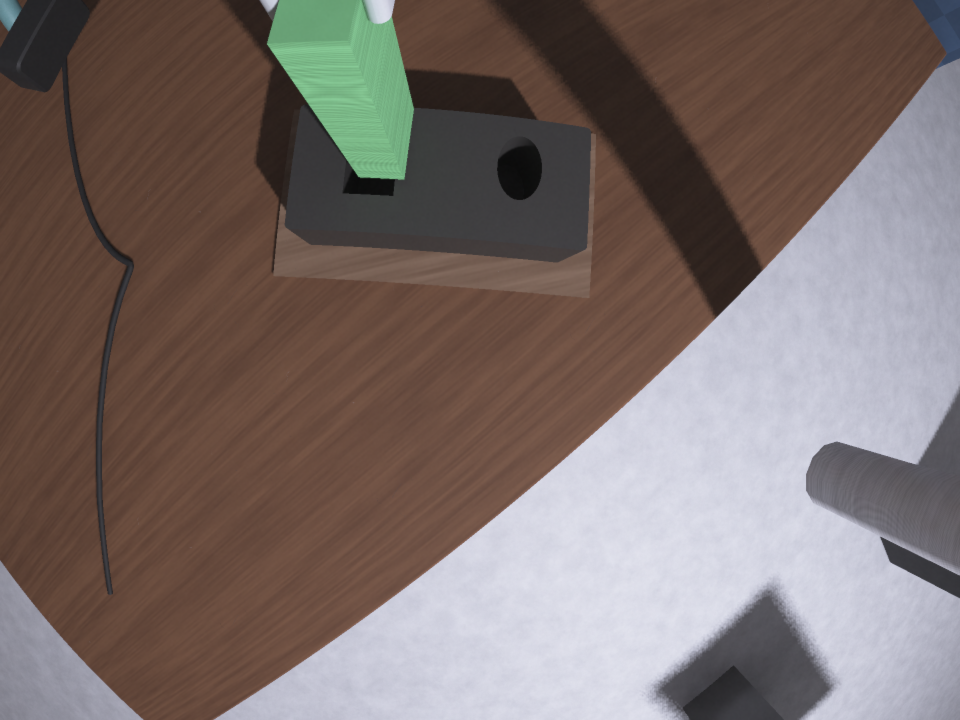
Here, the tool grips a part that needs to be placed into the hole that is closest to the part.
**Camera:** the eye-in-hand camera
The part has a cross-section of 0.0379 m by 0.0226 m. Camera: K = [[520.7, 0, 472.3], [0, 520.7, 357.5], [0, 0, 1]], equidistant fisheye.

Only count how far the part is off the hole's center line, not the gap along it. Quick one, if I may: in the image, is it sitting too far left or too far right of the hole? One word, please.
right
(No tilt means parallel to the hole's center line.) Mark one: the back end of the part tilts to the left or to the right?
left
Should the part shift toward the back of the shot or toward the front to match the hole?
Toward the front
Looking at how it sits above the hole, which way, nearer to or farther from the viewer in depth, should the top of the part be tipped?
Toward the viewer
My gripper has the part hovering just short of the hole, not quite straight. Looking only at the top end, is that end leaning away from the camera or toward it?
Away from the camera.
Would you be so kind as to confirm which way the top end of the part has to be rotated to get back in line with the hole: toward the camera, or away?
Toward
